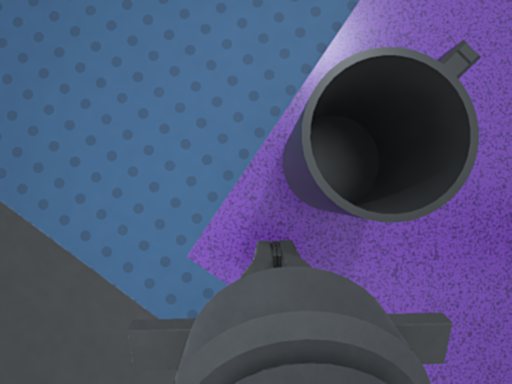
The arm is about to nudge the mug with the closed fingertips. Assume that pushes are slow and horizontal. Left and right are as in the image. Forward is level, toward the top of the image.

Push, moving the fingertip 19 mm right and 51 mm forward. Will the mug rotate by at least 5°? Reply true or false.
true

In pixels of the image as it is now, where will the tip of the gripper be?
(305, 172)

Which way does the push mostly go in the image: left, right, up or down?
up

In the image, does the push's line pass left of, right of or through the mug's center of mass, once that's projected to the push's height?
Left of it
